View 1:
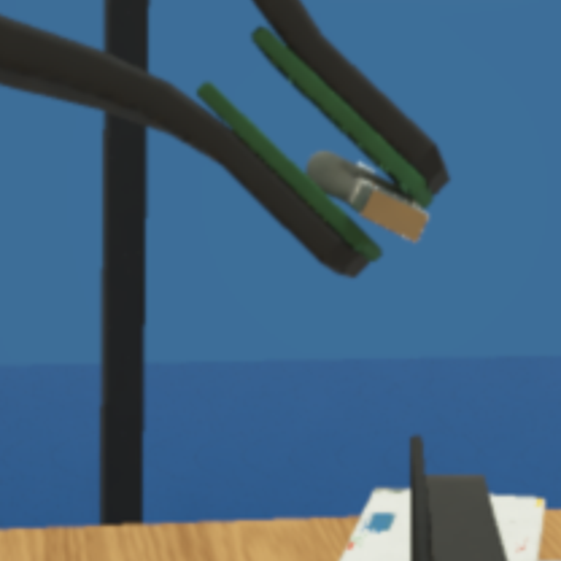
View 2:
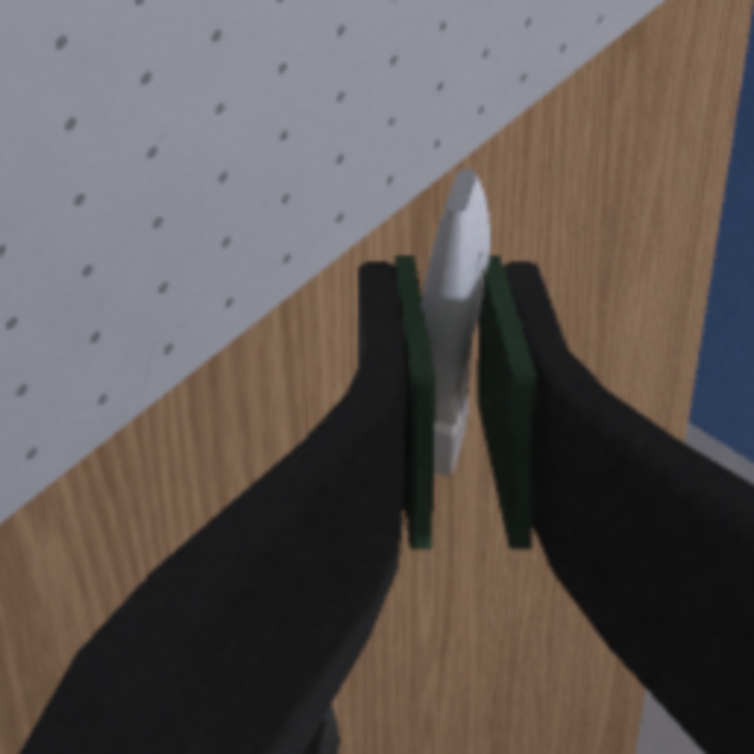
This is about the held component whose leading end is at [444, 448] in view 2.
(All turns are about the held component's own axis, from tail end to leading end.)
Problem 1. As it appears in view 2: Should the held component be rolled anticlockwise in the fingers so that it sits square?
yes

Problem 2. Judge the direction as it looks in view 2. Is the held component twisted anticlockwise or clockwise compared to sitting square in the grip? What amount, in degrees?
18° clockwise
